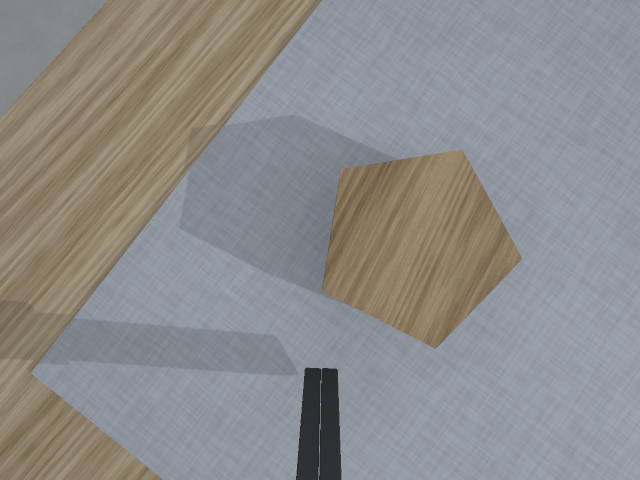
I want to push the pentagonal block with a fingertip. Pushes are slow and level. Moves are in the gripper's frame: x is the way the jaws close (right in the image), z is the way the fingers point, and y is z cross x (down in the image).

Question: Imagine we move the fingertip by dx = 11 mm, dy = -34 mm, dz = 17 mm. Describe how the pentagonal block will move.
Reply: It slides, and turns clockwise by about 15° (seen from above).

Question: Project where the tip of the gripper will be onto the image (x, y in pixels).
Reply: [353, 273]

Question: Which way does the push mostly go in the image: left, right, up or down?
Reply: up
